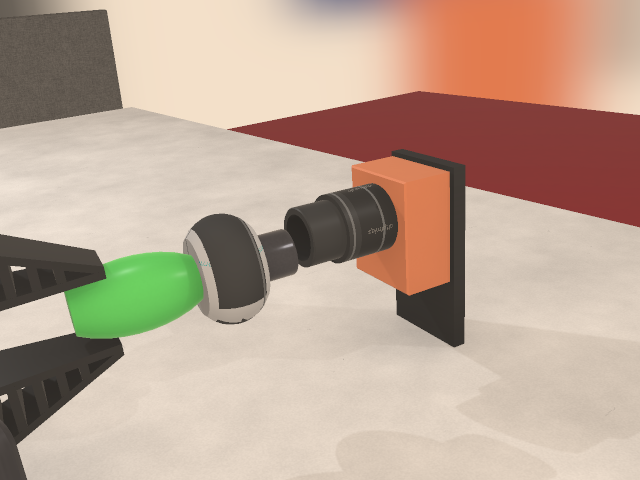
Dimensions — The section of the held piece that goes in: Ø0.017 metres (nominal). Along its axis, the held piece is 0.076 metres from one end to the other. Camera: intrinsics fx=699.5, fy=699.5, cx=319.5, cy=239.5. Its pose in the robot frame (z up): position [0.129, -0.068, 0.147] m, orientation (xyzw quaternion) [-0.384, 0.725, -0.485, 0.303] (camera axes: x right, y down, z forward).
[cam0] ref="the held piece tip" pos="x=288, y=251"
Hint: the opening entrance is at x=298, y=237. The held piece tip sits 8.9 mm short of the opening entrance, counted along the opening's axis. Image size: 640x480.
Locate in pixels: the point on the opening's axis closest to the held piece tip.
x=277, y=243
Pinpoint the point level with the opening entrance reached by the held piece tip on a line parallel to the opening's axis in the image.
x=310, y=245
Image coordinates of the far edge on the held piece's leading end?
x=281, y=253
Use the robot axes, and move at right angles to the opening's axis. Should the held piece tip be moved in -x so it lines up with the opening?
No
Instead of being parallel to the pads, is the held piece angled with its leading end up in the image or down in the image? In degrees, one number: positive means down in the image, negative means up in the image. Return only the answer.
0
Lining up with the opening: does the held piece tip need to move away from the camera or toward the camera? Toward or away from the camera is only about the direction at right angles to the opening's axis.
Away
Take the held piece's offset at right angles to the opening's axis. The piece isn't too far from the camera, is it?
No, it isn't.
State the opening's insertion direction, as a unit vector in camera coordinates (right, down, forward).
[0.85, -0.23, 0.47]
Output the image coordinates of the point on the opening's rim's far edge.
x=288, y=240
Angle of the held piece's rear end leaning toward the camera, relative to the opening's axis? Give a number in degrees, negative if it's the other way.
-6
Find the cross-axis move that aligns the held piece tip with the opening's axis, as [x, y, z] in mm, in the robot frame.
[8.6, 0.0, 0.5]
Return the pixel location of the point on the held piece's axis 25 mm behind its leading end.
x=222, y=269
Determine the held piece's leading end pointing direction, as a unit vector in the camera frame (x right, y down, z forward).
[0.89, -0.25, 0.38]
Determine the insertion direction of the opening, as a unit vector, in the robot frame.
[0.00, -1.00, 0.00]
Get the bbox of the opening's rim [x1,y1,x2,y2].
[286, 214, 310, 261]
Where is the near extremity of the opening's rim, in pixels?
x=308, y=234
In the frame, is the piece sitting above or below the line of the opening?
Below
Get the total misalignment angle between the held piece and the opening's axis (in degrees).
6
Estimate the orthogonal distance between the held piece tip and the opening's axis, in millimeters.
8.6
